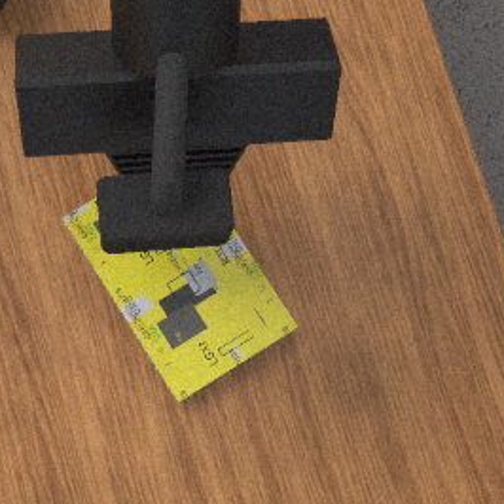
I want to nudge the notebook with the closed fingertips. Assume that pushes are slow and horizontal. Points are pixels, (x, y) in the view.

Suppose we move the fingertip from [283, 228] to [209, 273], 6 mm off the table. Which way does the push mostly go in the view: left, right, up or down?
left

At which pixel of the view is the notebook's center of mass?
[179, 273]

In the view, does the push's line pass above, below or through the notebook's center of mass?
Below it

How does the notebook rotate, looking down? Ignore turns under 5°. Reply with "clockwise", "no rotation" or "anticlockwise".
clockwise
